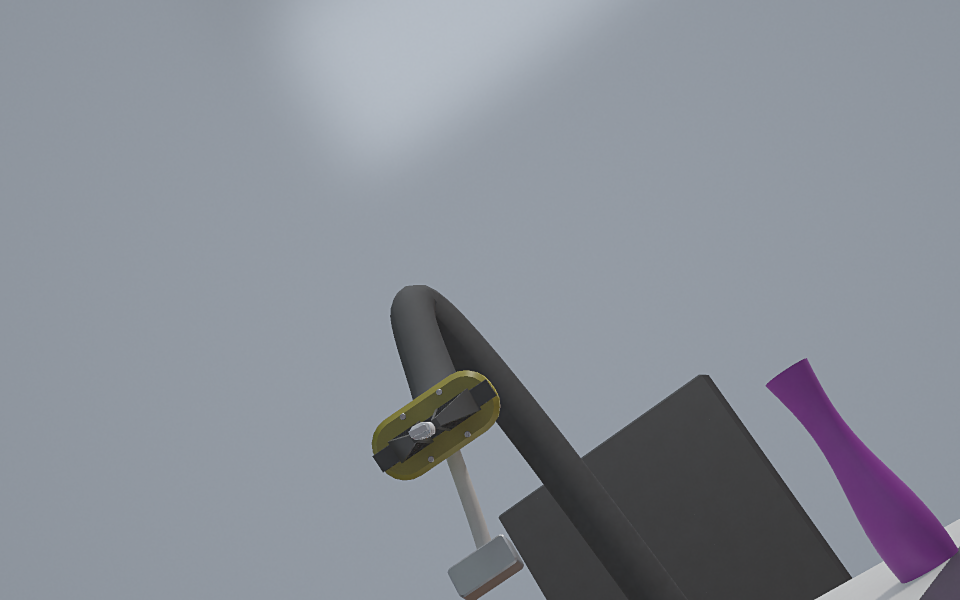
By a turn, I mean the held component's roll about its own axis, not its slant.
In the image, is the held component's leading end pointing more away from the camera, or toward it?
Toward
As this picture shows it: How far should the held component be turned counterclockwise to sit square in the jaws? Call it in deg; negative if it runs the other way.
8.6
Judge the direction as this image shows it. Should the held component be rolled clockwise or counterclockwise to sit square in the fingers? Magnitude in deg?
8.6 degrees counterclockwise
